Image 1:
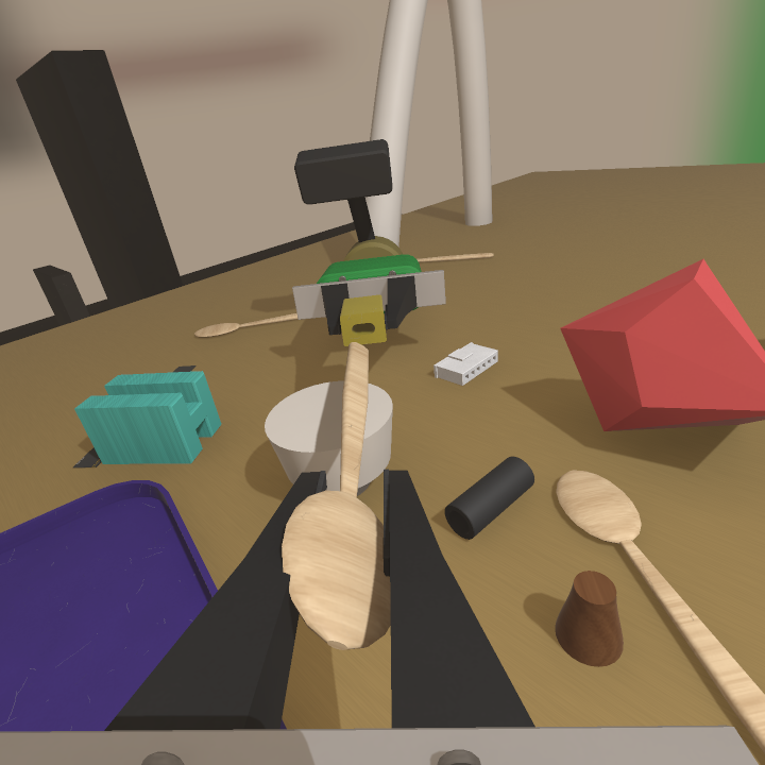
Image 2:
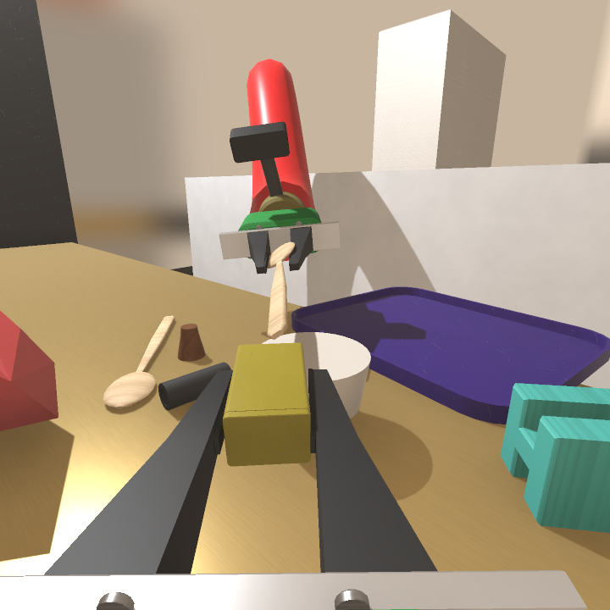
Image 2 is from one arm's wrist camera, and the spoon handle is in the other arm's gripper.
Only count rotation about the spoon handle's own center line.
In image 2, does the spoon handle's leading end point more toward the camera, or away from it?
toward
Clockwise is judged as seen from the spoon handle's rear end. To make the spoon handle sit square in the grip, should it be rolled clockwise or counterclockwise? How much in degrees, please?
counterclockwise, 31°
